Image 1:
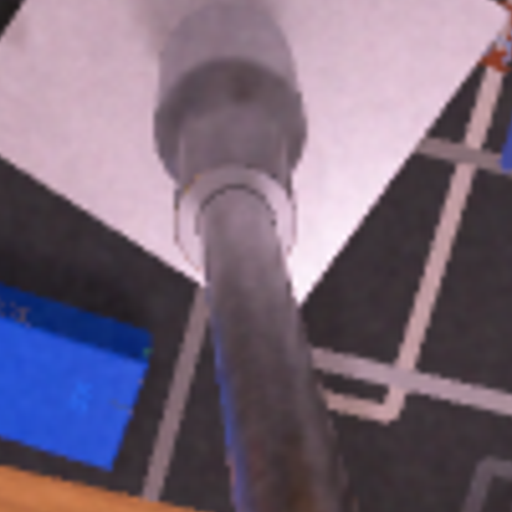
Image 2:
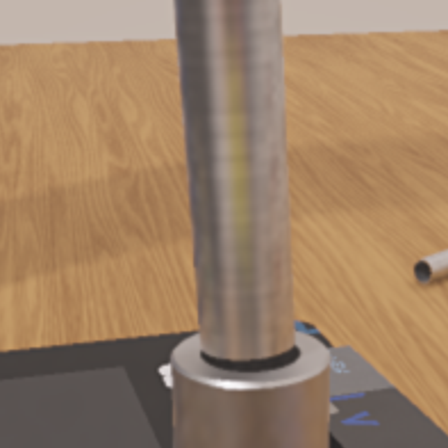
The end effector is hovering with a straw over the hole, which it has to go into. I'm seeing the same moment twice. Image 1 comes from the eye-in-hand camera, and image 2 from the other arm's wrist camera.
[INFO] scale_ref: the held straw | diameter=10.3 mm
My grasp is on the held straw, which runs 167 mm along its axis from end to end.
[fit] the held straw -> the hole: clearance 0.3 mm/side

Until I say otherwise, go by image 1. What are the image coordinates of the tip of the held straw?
(236, 224)

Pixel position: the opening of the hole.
(235, 224)

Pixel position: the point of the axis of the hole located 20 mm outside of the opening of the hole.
(238, 273)

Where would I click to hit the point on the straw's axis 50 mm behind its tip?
(263, 356)

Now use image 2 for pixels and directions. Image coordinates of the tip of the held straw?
(247, 342)

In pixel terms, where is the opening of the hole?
(250, 352)

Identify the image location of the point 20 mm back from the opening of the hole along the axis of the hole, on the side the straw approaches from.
(248, 166)

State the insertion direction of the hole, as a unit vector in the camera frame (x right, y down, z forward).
[0.01, 0.90, 0.44]

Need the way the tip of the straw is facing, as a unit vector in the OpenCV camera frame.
[0.05, 0.90, 0.43]

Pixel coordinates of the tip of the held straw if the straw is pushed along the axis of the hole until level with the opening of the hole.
(247, 353)

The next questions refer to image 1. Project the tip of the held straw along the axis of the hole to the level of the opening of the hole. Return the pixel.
(235, 221)

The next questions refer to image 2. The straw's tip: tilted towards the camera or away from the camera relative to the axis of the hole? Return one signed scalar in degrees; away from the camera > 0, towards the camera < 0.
-1

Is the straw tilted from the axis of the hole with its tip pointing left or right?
right

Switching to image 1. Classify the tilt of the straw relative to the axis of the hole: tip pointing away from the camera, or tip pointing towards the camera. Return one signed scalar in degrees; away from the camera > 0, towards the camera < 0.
2

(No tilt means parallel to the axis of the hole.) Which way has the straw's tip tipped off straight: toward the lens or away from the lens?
Away from the lens, by 2°.

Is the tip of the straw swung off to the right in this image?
No.

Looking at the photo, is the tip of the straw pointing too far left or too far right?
It's pointing too far left.
